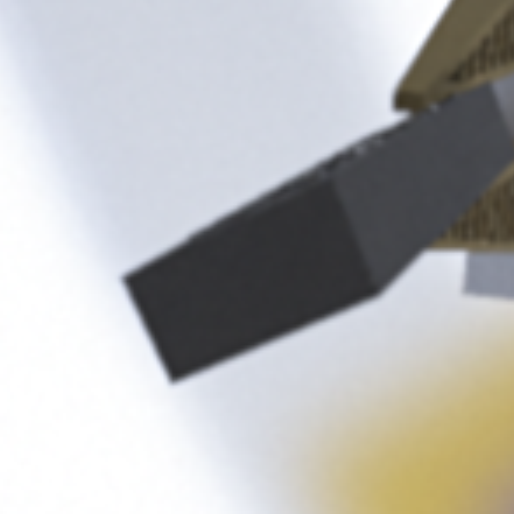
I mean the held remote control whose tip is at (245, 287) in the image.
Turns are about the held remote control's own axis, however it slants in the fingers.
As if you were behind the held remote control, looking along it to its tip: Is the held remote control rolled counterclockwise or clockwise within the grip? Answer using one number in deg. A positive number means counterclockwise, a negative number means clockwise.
-28
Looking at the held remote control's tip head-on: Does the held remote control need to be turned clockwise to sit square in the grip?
Yes
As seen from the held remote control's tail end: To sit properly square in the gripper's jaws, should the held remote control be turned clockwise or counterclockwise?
Counterclockwise
